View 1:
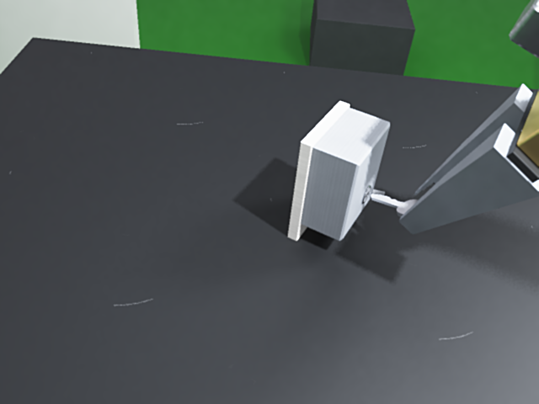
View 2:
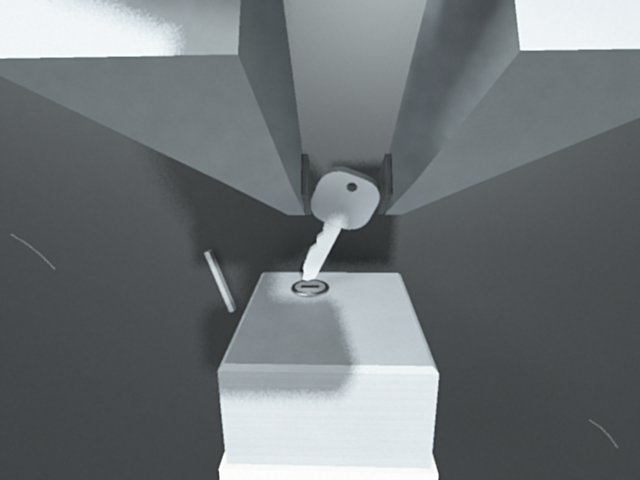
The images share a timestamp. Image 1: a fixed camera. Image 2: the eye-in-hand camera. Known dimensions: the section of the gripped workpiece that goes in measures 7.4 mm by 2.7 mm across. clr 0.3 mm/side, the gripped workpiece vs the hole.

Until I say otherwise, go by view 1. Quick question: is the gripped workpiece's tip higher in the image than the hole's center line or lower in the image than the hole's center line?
Higher
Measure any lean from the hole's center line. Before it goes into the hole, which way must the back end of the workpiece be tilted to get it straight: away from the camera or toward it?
The back end must be tilted 31° away from the camera.
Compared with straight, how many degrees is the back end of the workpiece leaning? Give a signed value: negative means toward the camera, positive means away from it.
-31°
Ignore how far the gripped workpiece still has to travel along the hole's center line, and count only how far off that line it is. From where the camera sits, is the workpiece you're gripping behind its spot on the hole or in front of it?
Behind
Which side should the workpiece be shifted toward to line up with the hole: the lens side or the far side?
the lens side
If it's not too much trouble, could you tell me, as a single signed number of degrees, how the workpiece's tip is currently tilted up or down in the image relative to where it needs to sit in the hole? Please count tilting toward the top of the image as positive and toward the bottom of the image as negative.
-3°
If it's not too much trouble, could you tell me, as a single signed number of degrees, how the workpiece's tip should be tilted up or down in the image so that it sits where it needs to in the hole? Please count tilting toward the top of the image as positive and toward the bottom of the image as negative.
+3°
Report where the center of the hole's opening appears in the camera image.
(367, 194)
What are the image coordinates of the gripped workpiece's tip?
(372, 195)
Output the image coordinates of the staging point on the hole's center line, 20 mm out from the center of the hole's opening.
(388, 203)
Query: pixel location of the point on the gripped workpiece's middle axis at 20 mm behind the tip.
(389, 201)
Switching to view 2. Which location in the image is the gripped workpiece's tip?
(305, 277)
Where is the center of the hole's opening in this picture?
(310, 286)
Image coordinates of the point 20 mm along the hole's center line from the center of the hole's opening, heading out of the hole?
(309, 243)
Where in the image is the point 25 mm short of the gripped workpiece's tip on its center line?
(325, 238)
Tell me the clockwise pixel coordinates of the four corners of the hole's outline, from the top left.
(301, 284), (319, 285), (319, 288), (300, 287)
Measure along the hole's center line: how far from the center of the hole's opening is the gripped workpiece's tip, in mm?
4.0 mm
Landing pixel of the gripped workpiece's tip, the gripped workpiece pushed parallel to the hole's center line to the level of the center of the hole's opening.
(305, 285)
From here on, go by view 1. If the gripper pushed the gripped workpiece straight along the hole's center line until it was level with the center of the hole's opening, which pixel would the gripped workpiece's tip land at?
(367, 193)
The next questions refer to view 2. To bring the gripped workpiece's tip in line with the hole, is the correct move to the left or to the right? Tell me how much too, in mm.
2.1 mm right
